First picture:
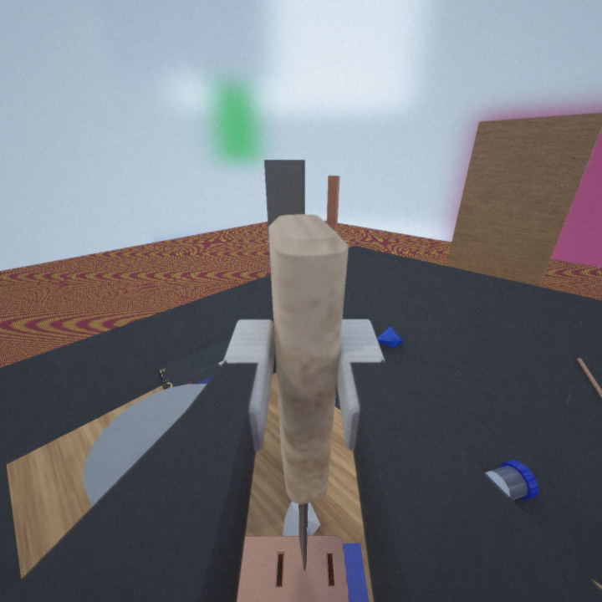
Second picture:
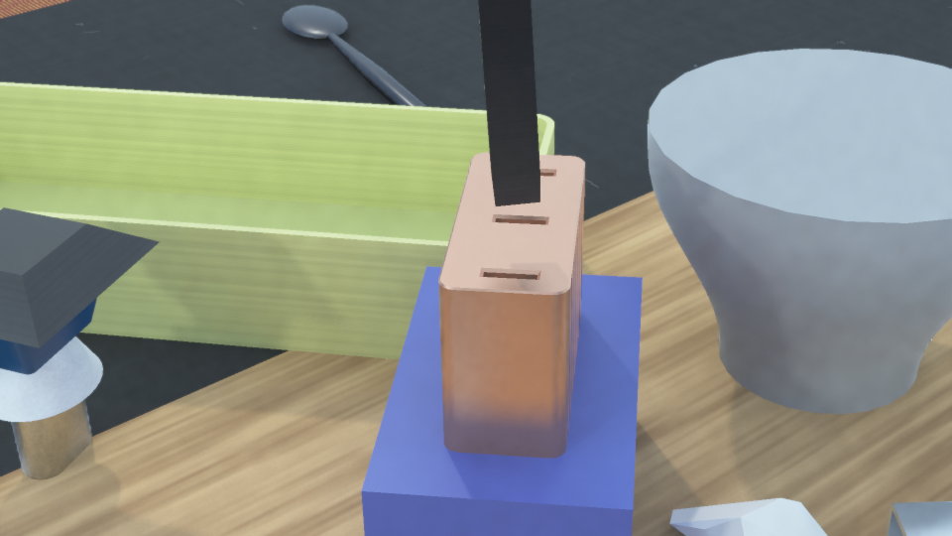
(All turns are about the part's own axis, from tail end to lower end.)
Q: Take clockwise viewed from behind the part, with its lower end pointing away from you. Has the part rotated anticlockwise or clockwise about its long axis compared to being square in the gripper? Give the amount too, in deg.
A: Anticlockwise, 11.3°

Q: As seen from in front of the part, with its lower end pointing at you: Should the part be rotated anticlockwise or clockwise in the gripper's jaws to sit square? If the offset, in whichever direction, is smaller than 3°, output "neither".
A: Anticlockwise

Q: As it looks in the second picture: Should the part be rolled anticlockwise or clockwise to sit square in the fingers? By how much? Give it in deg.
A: Clockwise, 11.3°

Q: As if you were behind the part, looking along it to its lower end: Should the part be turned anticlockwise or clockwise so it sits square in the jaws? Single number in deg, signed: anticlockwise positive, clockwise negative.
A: -11.3
